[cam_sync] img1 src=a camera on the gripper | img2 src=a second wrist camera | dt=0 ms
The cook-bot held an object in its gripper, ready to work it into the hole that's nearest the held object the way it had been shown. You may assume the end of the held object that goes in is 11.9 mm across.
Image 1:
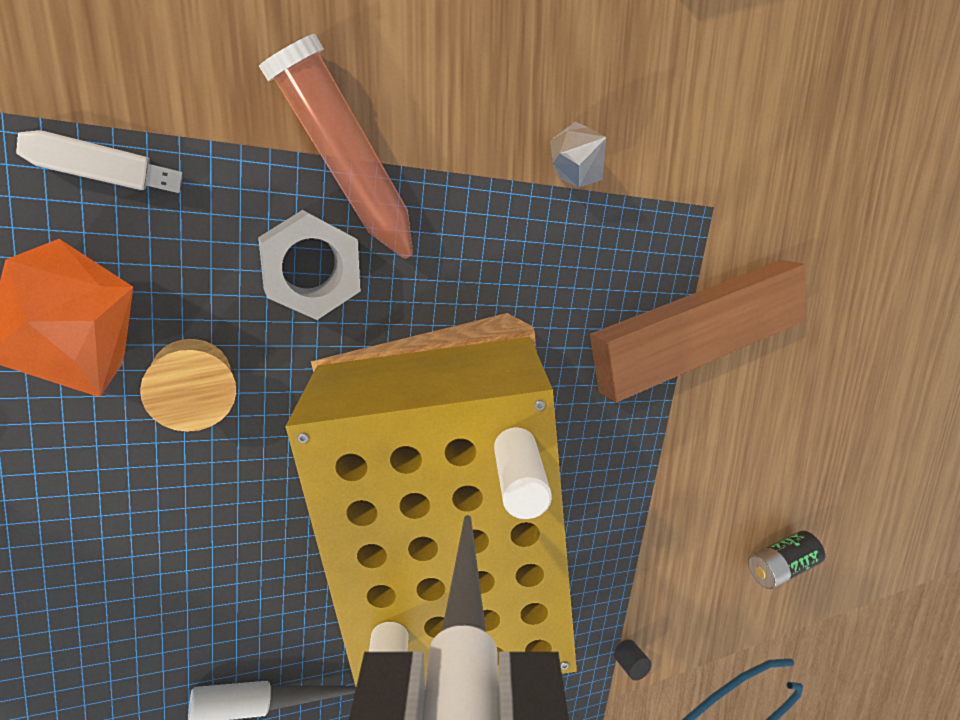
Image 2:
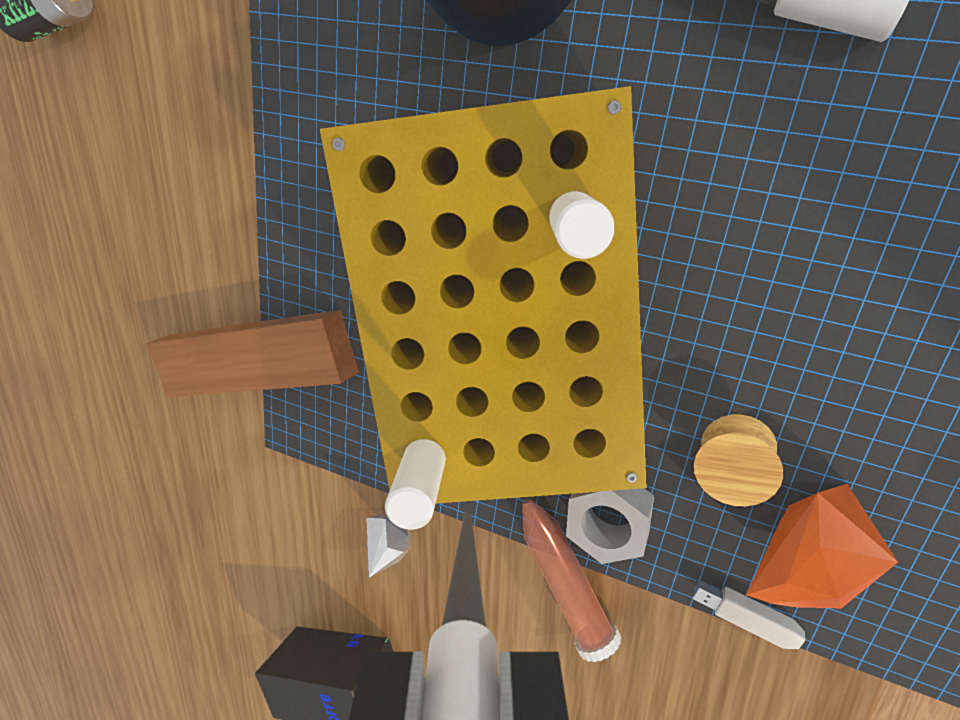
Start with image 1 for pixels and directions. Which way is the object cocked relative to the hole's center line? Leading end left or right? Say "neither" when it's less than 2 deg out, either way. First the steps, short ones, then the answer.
Leading end at (467, 518)
50 mm back along its center line: (463, 638)
If it were straight, that would be at (476, 640)
The difference has a component of 12.3 px left
At about 4.07 px/mm, that's 12.3 / 4.07 = 3.0 mm
Its back end leans asin(3.0 / 50) = 3° that way, so its leading end points right
So: Right

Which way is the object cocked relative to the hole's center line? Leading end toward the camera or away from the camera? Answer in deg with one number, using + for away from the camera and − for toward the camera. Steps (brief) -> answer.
If it were straight, the object would be seen about 36° from end-on
It's seen about 35° from end-on
Its back end leans 36 - 35 = 1° toward the camera, so its leading end points away from the camera
So: 1
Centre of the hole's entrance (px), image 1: (460, 452)
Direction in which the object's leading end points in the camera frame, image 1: [0.00, -0.34, 0.94]
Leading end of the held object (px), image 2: (467, 514)
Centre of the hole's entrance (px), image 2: (478, 452)
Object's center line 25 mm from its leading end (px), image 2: (465, 565)
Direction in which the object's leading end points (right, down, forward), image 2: [0.00, -0.34, 0.94]
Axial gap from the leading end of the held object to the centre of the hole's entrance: 42.5 mm
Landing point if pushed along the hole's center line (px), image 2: (476, 452)
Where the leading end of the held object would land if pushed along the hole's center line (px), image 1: (463, 452)
